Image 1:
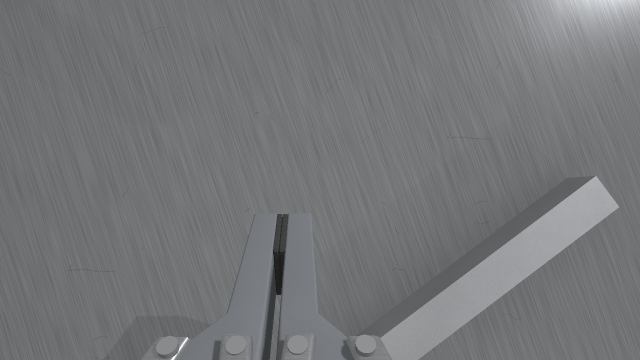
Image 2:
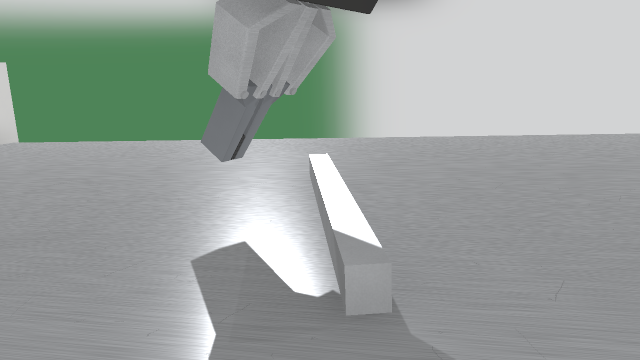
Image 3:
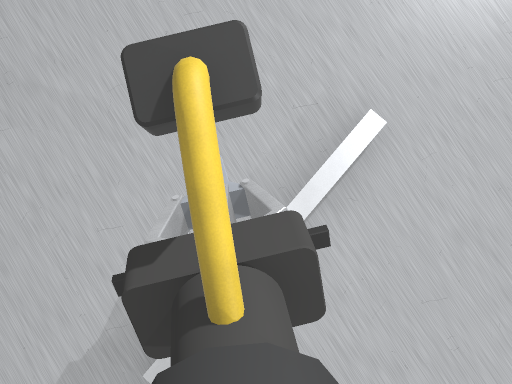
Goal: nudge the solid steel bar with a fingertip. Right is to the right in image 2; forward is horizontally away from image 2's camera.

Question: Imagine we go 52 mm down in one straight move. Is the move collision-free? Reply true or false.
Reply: false
